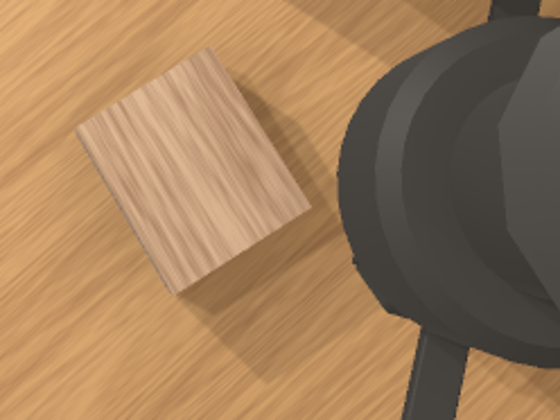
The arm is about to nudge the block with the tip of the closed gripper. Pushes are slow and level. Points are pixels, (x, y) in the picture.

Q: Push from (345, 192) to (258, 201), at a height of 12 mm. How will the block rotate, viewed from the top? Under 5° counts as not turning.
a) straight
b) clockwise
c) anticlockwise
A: b
